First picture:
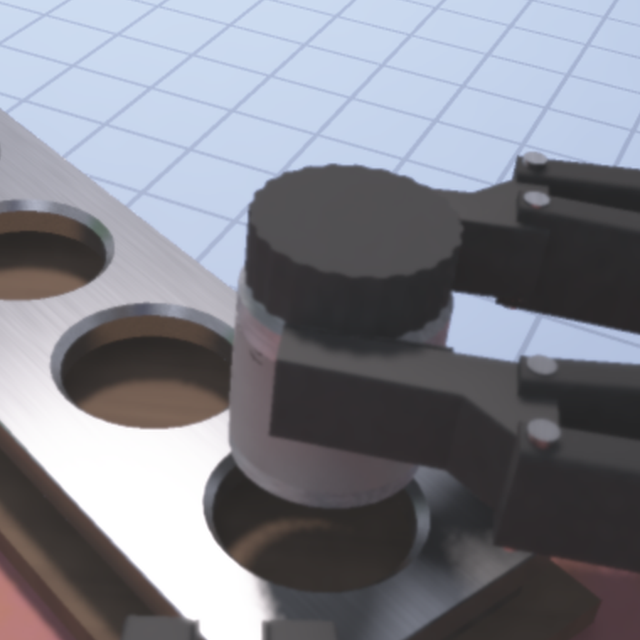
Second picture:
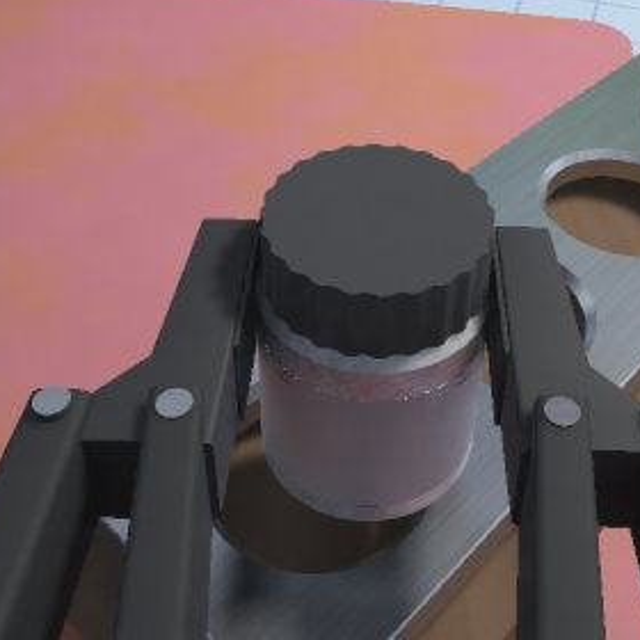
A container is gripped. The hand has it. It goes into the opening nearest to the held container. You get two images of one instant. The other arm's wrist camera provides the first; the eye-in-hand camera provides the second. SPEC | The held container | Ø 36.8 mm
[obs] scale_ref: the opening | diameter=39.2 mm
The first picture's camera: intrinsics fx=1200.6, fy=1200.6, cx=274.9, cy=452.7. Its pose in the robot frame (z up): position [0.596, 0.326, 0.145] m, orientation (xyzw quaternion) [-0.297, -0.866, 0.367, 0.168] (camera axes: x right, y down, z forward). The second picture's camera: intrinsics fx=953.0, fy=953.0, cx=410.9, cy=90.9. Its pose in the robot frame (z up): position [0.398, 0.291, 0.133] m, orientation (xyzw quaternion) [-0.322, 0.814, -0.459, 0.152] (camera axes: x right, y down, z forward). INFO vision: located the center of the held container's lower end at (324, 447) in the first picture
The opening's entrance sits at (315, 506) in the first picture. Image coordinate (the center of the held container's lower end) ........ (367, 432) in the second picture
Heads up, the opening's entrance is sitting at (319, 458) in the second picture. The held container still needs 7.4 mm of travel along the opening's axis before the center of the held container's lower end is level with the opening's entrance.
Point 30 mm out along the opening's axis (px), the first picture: (332, 382)
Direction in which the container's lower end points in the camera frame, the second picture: [-0.06, 0.84, 0.53]
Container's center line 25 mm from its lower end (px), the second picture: (372, 332)
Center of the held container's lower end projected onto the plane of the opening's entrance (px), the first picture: (320, 475)
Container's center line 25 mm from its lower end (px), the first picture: (338, 341)
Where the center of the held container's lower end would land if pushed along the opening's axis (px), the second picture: (366, 459)
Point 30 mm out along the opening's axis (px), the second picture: (318, 341)
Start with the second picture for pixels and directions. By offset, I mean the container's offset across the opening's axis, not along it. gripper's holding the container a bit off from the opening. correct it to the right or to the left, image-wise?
to the left
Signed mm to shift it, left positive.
8.5 mm
